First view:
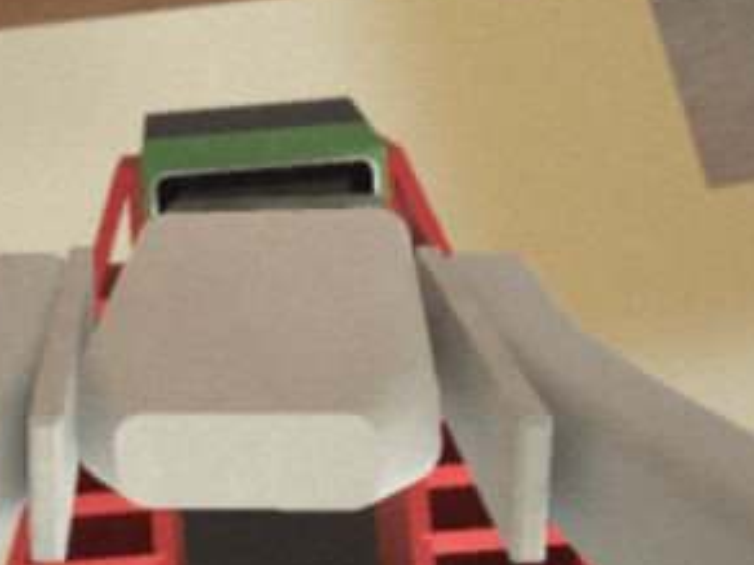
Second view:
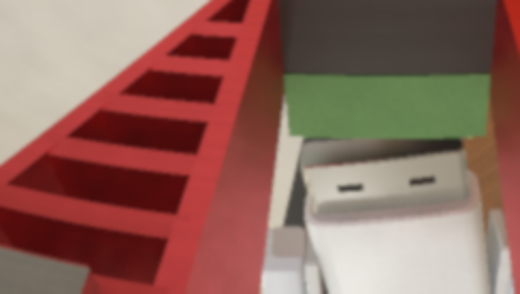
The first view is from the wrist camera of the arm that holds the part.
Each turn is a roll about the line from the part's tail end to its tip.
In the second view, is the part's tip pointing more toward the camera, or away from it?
toward
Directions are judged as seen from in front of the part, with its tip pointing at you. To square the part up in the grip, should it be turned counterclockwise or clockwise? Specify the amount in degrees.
counterclockwise, 4°
